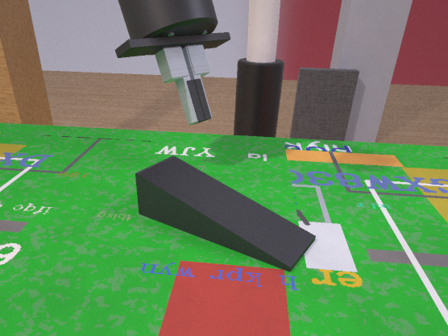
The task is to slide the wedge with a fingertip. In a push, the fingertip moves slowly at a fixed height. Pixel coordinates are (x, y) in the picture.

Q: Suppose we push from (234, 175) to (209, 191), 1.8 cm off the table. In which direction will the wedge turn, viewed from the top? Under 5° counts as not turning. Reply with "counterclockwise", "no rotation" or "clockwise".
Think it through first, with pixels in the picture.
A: In the picture, it goes mostly left.
The center of mass is at (203, 206). Projected to the push's height, it's at (203, 194).
The push's line passes through the center of mass.
Pushing left, through the center of mass, slides it with almost no turn.
Answer: no rotation
